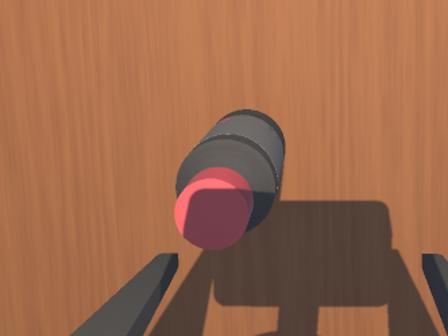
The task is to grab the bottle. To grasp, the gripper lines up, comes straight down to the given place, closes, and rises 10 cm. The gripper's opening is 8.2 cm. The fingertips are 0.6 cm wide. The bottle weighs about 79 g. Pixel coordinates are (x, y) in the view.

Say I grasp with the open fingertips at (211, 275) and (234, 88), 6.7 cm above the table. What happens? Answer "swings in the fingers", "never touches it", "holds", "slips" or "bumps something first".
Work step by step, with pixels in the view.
Way in: clear.
The fingers overlap it by 2.2 cm from their tips.
Width at the pads: 3.6 cm
Once gripped, the pads press on it about 35° from head-on.
Weight: about 79 g
Center of mass: (234, 170), 0.1 cm horizontally from the middle of where it's gripped
The pads can hold that.
Answer: holds
